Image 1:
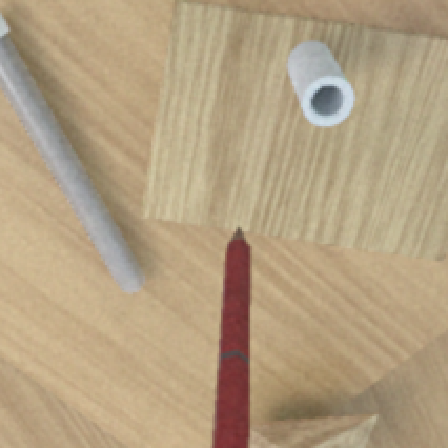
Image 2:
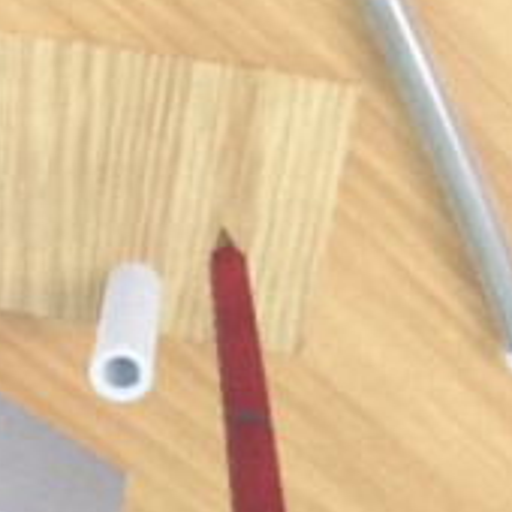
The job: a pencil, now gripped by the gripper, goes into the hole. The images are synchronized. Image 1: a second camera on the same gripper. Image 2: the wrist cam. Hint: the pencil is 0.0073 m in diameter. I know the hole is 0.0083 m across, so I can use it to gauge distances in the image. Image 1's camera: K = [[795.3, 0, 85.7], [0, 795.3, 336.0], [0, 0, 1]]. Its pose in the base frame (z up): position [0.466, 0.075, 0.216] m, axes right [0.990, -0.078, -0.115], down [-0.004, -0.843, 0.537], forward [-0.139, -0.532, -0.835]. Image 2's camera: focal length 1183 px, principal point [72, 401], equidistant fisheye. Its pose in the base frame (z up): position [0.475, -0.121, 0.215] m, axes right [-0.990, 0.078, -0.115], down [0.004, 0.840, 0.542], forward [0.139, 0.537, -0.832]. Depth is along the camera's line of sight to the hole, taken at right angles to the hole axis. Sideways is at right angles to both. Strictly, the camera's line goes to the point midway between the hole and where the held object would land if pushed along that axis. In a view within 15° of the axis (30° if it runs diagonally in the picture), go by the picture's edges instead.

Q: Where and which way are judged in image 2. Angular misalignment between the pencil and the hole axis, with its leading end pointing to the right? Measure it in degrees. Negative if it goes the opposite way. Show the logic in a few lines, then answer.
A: Leading end at [222, 228]
50 mm back along its center line: [239, 359]
If it were straight, that would be at [221, 358]
The difference has a component of 18.9 px to the right
At about 6.24 px/mm, that's 18.9 / 6.24 = 3.0 mm
Its back end leans asin(3.0 / 50) = 3° that way, so its leading end points to the left
Answer: -3

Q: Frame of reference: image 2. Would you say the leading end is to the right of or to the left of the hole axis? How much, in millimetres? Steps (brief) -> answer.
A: Leading end at [222, 228], hole at [120, 374]
Gap along the axis ≈ 1.9 mm
Pushed straight in, it lands at [222, 224]
Its miss has a component of 87.4 px to the right
Scale that way ≈ 4.87 px/mm
Offset = 87.4 / 4.87 = 17.9 mm
Answer: Right, 17.9 mm

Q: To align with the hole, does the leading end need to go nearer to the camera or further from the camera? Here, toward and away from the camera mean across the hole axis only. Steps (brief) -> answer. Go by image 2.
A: Image 2: leading end at [222, 228], hole at [120, 374]
Image 1: leading end at [238, 227], hole at [327, 101]
Let g be the gap along the axis, d the offset away from image 2's camera, and s the offset to the right in image 2
s ≈ 18.0 mm
In image 2 it looks -31.5 mm out along the axis: 0.53 g + 0.85 d - 0.06 s = -31.5
In image 1 it looks 19.8 mm out along the axis: 0.32 g - 0.78 d - 0.54 s = 19.8
Solving: g = 2.0 mm, d = -37.0 mm
Answer: Further

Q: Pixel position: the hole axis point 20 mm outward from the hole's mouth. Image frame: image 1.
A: [339, 125]

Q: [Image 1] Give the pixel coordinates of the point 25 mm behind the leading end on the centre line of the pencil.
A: [237, 267]

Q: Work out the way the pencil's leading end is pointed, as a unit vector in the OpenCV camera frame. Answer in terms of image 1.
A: [0.18, -0.53, 0.83]

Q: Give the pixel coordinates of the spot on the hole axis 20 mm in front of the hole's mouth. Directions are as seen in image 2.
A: [112, 427]

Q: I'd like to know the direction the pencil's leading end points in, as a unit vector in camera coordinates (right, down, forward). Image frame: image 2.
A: [0.05, -0.55, 0.84]

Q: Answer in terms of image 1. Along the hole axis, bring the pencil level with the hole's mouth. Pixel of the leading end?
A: [238, 225]

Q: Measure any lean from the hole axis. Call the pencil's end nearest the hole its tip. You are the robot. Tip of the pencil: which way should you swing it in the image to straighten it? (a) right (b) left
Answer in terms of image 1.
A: b

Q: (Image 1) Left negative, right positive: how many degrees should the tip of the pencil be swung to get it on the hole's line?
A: -3°

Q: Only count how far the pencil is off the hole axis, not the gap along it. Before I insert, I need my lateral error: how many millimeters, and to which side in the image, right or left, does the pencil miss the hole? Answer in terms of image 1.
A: 30.9 mm, left

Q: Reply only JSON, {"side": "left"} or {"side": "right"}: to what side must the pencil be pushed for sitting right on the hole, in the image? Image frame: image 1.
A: {"side": "right"}
